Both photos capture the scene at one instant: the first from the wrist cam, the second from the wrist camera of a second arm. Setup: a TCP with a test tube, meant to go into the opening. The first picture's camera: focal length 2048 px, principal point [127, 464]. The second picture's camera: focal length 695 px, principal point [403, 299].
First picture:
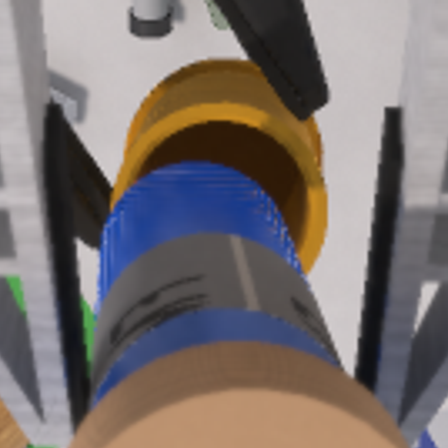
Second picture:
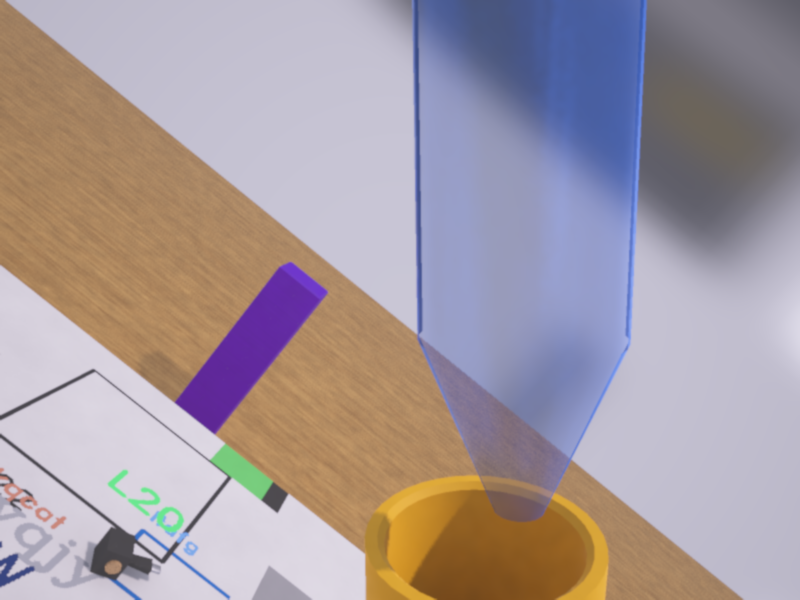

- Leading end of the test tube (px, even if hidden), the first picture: [189, 225]
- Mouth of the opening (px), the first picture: [219, 212]
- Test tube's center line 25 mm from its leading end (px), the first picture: [196, 269]
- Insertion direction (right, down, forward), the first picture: [0.05, -0.25, 0.97]
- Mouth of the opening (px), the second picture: [484, 536]
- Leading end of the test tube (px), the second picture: [518, 509]
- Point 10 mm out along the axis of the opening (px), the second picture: [487, 451]
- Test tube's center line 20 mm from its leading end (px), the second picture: [521, 321]
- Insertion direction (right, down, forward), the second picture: [0.00, 0.96, 0.26]
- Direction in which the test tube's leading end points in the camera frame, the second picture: [0.02, 0.98, 0.20]
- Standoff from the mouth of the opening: 4.0 mm
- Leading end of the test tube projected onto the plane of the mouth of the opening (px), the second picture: [517, 542]
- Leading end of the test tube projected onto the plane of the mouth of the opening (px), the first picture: [190, 220]
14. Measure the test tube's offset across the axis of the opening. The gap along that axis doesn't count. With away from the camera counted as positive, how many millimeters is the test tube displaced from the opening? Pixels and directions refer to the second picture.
-0.7 mm
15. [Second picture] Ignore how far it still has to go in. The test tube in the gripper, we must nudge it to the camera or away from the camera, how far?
Away from the camera, 0.7 mm.
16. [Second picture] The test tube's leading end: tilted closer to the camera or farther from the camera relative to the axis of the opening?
Closer
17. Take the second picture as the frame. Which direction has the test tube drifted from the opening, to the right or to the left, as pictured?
It has drifted to the right.
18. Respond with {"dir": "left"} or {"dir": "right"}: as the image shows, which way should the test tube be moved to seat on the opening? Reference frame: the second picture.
{"dir": "left"}
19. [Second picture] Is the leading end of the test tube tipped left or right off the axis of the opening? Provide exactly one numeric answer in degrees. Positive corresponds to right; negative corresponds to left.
+2
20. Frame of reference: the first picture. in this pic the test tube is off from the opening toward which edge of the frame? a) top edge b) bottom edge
b
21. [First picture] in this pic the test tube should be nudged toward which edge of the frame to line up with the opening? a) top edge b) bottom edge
a
